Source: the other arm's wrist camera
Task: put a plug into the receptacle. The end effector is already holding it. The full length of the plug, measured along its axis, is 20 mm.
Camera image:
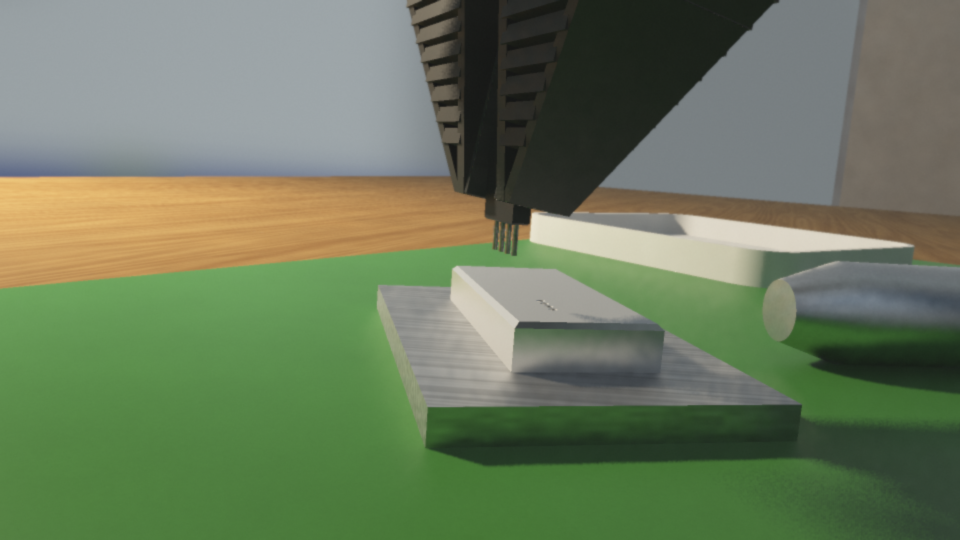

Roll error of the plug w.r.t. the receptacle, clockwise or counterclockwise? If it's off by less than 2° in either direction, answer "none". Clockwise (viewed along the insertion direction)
Counterclockwise
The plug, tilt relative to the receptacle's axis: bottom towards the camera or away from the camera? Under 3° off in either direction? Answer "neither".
neither
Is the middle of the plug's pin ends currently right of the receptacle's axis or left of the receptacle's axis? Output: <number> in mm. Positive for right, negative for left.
-8.5
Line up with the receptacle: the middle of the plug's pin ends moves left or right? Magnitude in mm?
Right, 8.5 mm
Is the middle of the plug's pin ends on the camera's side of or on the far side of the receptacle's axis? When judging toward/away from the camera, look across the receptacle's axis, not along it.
Camera's side
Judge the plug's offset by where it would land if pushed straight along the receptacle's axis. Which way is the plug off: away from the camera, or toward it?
toward
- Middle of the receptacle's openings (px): (546,305)
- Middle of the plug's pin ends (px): (504,252)
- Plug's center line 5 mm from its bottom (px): (506,224)
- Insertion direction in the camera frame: [-0.07, 0.99, 0.15]
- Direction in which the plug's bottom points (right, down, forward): [-0.07, 0.99, 0.15]
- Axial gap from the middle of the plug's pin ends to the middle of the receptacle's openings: 9.7 mm
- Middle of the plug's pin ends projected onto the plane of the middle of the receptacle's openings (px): (500,305)
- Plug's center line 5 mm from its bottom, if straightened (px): (506,224)
